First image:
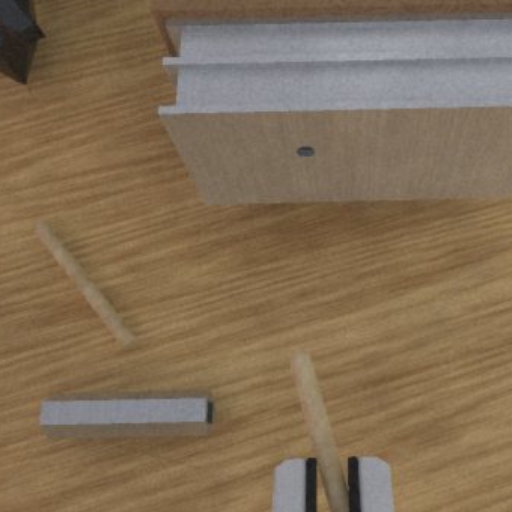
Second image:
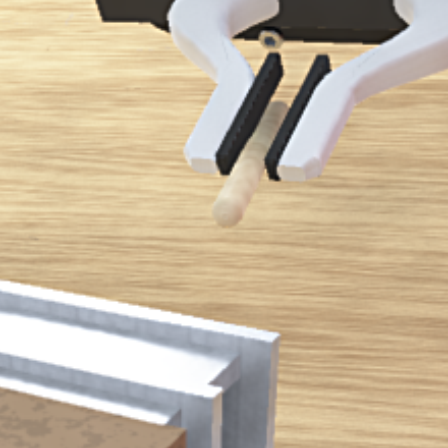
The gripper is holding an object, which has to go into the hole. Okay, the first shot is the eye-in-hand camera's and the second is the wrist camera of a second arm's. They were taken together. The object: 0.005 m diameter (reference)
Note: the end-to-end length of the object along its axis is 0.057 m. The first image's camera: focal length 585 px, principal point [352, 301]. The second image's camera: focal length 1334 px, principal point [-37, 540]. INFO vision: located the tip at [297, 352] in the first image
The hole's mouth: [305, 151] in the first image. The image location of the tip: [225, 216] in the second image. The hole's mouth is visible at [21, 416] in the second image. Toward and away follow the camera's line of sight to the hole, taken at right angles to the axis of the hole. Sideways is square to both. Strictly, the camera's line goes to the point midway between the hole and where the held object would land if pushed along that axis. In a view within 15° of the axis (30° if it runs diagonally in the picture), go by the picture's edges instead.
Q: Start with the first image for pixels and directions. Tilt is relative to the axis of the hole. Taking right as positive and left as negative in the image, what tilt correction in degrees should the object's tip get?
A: 15°

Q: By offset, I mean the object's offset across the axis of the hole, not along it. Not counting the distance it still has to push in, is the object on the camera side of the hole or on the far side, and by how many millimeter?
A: On the camera side, 7.4 mm.

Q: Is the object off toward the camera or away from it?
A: toward

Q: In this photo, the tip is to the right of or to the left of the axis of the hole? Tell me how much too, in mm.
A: 2.0 mm left
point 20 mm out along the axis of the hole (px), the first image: [305, 217]
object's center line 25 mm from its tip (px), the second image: [250, 166]
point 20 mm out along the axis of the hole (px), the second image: [97, 355]
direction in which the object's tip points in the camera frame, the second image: [-0.33, 0.53, -0.78]
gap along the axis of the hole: 58.0 mm
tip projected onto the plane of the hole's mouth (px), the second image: [27, 365]
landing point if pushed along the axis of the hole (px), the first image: [298, 136]

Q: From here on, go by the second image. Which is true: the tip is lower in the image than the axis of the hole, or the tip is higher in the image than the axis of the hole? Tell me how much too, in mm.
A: 4.7 mm higher

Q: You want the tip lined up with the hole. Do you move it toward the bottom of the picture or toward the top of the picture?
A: down

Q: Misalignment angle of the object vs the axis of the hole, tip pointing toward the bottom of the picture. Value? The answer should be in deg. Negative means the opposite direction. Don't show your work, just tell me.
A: 10
